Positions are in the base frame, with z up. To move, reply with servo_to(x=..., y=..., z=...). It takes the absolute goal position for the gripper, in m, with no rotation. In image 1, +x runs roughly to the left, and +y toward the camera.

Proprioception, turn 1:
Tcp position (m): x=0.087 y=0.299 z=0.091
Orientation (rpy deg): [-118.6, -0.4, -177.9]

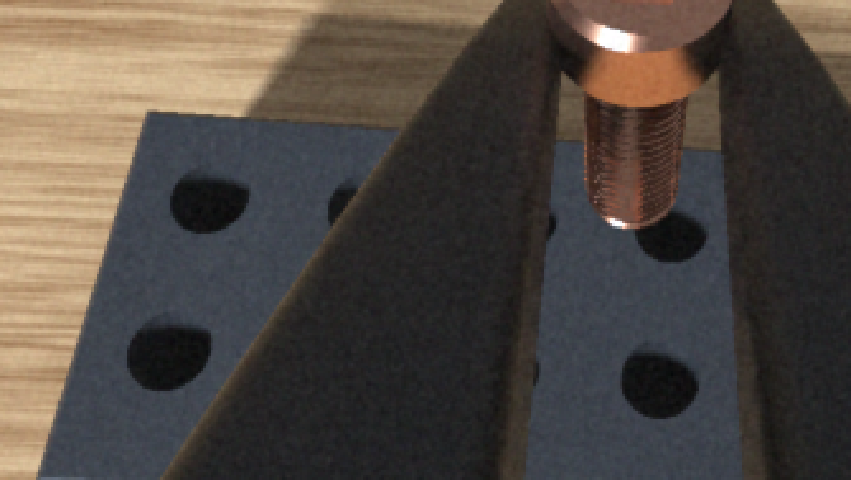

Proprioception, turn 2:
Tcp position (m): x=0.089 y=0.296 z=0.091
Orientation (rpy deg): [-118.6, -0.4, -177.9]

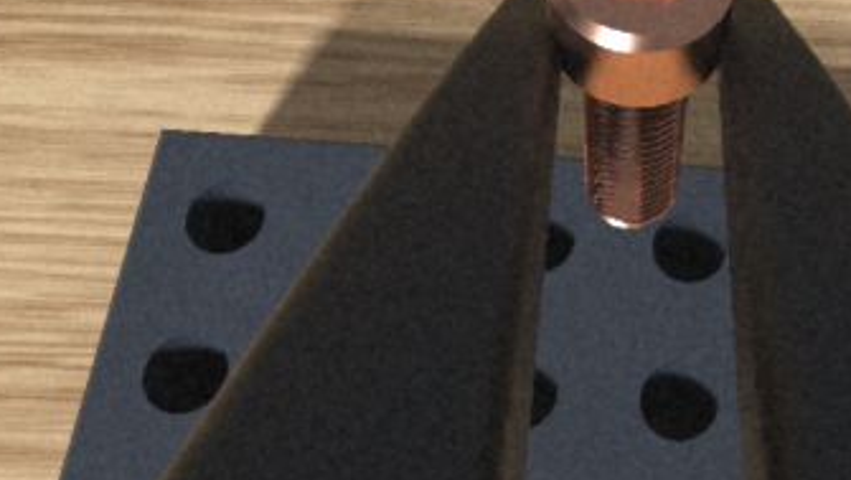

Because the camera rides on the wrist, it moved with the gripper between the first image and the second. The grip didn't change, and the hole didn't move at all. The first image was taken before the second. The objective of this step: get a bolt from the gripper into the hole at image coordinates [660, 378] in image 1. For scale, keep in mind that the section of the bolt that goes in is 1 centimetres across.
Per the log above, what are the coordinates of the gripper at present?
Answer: x=0.089 y=0.296 z=0.091
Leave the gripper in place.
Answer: servo_to(x=0.089, y=0.296, z=0.091)
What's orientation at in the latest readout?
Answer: [-118.6, -0.4, -177.9]
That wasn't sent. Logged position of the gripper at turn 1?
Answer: x=0.087 y=0.299 z=0.091
